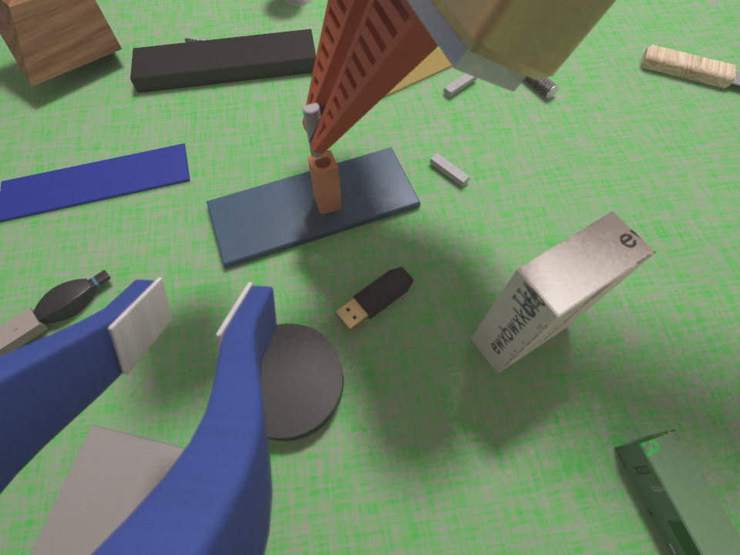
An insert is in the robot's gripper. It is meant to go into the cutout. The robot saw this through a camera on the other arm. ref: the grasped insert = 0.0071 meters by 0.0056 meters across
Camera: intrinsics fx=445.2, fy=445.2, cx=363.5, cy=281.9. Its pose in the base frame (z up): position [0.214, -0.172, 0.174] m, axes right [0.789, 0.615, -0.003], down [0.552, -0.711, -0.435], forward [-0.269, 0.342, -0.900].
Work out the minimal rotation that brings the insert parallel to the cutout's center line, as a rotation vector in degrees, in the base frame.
[2, 4, 0]
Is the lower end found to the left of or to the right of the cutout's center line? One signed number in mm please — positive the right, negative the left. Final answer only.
-2
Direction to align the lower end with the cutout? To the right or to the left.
Right
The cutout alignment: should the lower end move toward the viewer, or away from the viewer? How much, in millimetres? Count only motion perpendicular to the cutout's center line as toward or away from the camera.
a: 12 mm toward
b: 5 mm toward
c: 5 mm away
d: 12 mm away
c
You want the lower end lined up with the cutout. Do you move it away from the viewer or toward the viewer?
Away
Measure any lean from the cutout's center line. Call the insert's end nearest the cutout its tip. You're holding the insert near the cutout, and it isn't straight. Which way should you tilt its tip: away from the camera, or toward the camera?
away
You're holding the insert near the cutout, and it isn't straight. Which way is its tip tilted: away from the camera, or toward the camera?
toward
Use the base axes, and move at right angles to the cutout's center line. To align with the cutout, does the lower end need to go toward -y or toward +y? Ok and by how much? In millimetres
+y, 4 mm
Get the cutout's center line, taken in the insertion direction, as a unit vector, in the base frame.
[0.00, 0.00, -1.00]
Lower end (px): (318, 152)
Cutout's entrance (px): (322, 161)
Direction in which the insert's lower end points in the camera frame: [0.03, 0.50, 0.86]
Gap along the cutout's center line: 12 mm
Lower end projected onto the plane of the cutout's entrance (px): (320, 169)
